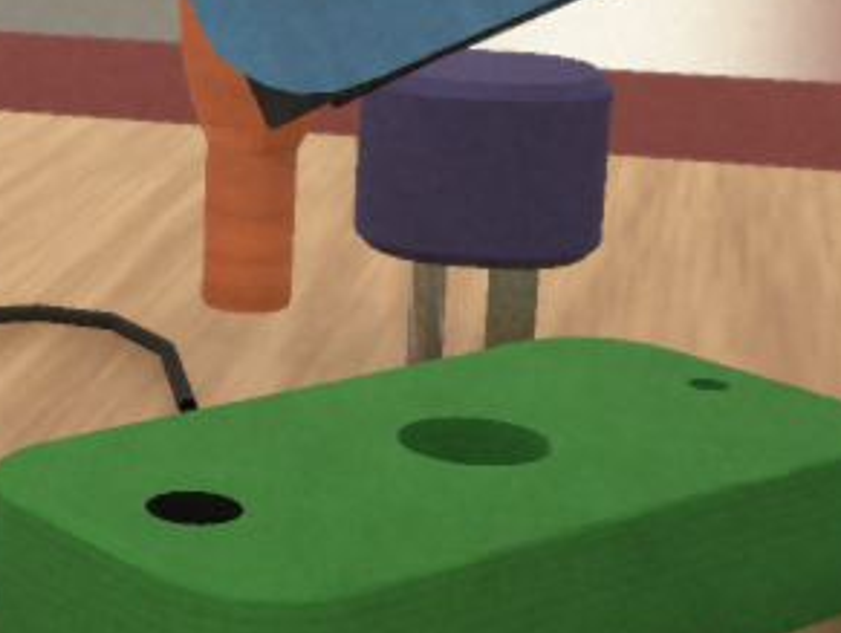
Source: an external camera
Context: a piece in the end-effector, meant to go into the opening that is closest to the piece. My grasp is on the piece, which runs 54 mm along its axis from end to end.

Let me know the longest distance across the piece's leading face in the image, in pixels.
90 px
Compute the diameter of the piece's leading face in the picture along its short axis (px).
23 px
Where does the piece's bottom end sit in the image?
(245, 302)
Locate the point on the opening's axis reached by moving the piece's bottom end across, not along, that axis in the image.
(201, 293)
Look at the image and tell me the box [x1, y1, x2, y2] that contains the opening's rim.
[145, 490, 243, 525]
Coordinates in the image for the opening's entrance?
(194, 507)
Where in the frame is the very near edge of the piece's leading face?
(245, 314)
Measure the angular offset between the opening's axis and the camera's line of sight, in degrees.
69.9°
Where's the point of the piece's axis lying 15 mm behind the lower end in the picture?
(252, 131)
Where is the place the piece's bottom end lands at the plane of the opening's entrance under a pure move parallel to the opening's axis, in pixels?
(237, 518)
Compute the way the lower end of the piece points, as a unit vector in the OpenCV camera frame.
[-0.02, 0.98, 0.21]
